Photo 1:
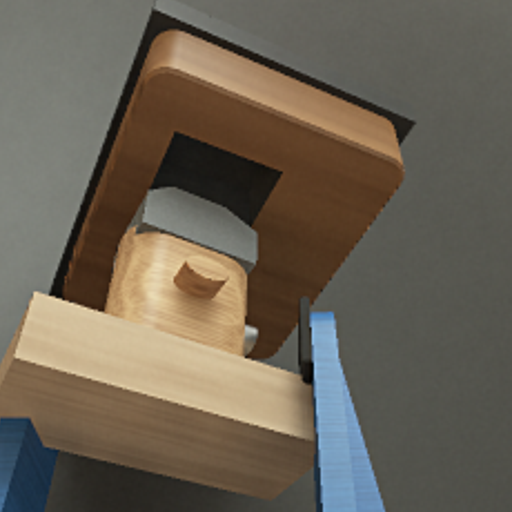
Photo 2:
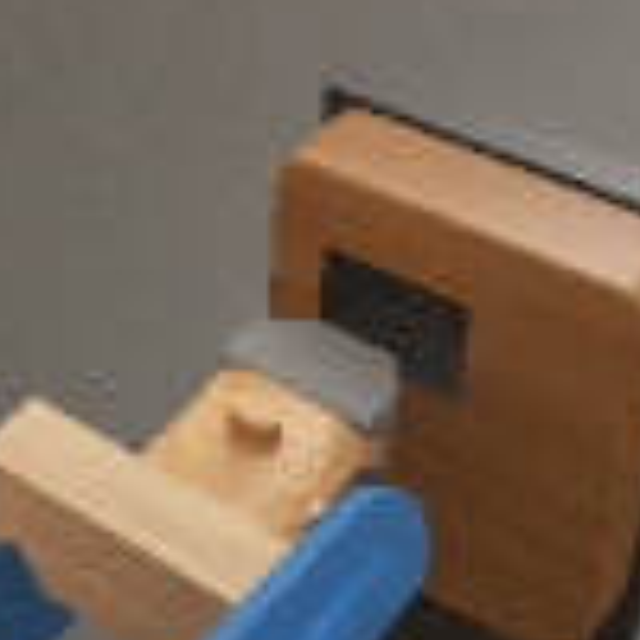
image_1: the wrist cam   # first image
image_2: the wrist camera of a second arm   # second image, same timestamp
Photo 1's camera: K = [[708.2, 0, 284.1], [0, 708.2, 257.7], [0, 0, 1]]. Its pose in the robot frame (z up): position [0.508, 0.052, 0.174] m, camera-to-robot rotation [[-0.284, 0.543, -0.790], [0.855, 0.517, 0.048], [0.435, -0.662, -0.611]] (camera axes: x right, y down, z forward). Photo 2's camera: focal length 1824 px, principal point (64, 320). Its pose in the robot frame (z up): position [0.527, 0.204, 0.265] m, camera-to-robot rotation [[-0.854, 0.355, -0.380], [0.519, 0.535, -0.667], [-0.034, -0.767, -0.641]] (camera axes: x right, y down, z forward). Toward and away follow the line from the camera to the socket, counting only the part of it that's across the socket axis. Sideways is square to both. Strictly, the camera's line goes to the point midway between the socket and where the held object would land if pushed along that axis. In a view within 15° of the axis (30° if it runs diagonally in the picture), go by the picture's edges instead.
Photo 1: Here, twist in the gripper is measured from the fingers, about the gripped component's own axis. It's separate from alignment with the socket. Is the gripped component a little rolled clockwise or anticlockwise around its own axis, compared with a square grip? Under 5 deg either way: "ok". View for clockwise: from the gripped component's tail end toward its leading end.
Clockwise
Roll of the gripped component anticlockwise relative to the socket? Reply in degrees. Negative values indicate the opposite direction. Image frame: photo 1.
-3
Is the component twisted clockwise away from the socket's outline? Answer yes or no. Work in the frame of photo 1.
Yes
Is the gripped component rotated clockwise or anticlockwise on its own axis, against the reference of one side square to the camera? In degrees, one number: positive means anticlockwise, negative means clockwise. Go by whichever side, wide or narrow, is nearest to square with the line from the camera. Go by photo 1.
-18
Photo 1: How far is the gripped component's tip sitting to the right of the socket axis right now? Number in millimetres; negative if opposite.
-4.8
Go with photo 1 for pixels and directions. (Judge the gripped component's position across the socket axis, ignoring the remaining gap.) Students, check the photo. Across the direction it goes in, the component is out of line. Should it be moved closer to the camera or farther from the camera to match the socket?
Closer
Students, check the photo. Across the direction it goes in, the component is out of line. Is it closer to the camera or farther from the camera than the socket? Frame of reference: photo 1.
Farther
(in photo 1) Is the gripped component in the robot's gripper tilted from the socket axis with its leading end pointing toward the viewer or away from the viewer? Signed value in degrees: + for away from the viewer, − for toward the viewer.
-4
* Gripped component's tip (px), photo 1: (190, 210)
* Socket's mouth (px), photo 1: (214, 184)
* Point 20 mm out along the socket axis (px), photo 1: (209, 240)
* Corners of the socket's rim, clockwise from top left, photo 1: (175, 131), (283, 172), (248, 230), (146, 195)
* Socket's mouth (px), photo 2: (390, 323)
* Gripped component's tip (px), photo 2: (355, 360)
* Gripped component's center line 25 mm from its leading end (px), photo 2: (269, 453)
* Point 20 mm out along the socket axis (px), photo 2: (322, 390)
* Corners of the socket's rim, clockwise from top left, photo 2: (323, 243), (471, 307), (457, 403), (316, 338)
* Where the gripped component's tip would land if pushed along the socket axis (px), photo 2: (370, 344)
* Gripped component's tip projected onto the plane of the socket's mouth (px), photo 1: (192, 198)
